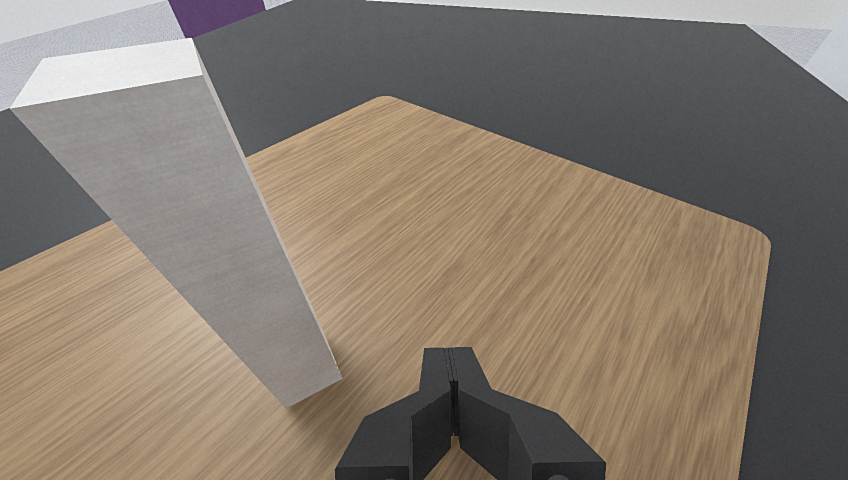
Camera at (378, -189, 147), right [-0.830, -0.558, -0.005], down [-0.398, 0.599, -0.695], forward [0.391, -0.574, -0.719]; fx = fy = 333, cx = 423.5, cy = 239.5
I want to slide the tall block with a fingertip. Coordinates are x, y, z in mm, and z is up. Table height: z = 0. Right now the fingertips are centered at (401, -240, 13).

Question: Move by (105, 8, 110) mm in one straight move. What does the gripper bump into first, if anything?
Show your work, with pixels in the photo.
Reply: Path of the gripper's tip: (448, 371) to (124, 20)
Height above the table: 13 mm to 123 mm
After 52 mm, a finger hits the tall block at (292, 269).
Answer: The tall block
